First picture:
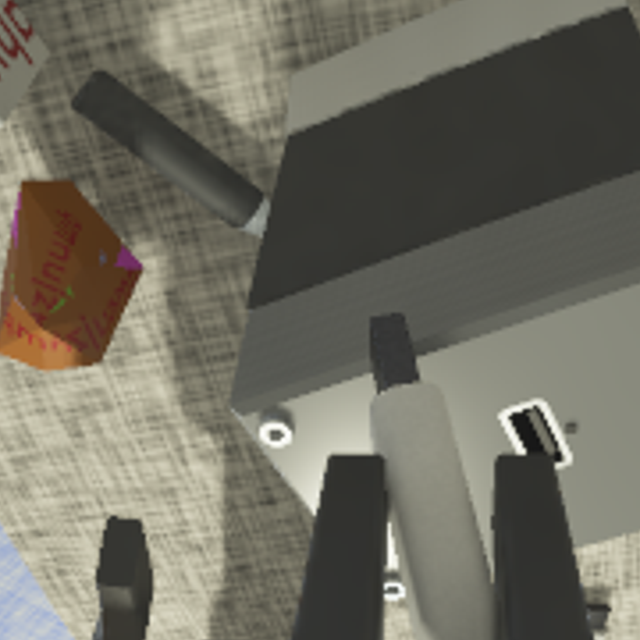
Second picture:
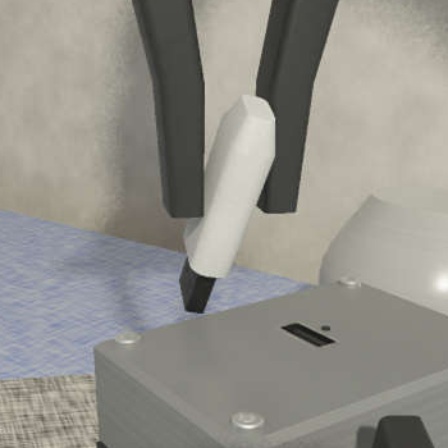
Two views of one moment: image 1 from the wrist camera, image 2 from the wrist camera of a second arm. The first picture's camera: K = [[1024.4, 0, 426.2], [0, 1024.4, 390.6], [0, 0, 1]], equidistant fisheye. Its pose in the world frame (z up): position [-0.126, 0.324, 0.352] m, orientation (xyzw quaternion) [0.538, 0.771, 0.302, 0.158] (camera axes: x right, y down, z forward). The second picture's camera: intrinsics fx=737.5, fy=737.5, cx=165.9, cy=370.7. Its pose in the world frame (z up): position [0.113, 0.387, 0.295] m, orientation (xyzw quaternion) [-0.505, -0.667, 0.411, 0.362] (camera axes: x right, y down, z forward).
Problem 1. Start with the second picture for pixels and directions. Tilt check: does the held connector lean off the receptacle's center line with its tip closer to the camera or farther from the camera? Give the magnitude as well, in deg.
15 deg farther
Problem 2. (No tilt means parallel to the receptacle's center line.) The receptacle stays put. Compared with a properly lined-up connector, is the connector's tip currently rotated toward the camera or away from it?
The tip is rotated 15° away from the camera.
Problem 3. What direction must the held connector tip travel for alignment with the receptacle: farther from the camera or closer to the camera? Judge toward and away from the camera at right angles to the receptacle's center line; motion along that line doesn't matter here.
closer
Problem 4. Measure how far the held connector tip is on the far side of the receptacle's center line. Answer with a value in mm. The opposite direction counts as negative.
14.4
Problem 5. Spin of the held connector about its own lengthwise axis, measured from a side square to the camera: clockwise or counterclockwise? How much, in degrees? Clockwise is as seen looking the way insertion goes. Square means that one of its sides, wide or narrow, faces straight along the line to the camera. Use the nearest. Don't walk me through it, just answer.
20 deg counterclockwise
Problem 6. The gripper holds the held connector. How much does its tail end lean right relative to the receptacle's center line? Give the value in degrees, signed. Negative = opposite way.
17
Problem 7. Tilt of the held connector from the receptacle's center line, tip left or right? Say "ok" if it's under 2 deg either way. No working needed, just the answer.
left
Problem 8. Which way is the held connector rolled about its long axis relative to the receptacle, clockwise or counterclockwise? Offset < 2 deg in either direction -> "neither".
clockwise
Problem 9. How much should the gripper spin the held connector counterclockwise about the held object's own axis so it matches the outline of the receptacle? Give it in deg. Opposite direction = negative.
24
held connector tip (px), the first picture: [386, 339]
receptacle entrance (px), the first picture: [536, 438]
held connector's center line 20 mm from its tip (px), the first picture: [418, 470]
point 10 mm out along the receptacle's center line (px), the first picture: [542, 486]
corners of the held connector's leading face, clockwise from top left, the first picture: [369, 316], [403, 310], [402, 359], [370, 365]
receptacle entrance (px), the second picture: [307, 334]
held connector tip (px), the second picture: [190, 297]
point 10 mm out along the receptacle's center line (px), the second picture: [310, 291]
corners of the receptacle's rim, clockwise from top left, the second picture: [279, 327], [296, 322], [336, 341], [318, 347]
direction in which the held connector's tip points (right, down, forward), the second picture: [-0.25, 0.71, 0.66]
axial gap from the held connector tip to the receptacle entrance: 2.3 mm
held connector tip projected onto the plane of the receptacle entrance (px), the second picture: [190, 306]
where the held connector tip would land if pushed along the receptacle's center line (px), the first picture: [386, 328]
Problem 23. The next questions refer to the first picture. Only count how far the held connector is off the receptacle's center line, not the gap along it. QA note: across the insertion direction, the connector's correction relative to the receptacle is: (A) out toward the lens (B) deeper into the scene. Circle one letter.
B
